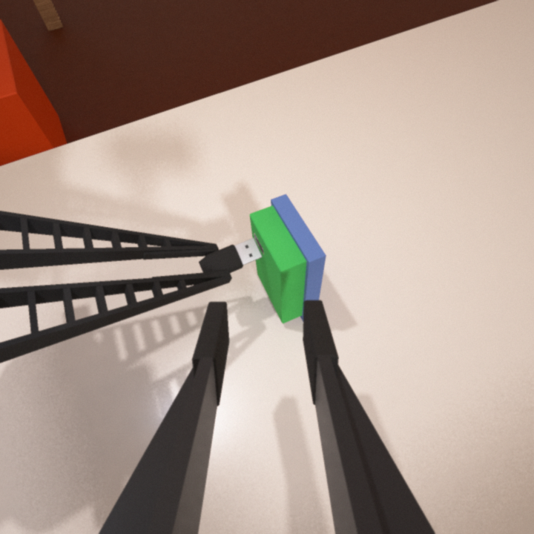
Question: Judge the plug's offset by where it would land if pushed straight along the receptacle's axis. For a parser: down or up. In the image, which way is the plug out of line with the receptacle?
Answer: down

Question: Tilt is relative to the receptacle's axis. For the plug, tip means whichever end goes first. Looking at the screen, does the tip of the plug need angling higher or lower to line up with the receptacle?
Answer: Lower

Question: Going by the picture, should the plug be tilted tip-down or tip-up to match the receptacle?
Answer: tip-down

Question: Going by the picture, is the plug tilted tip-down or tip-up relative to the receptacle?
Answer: tip-up
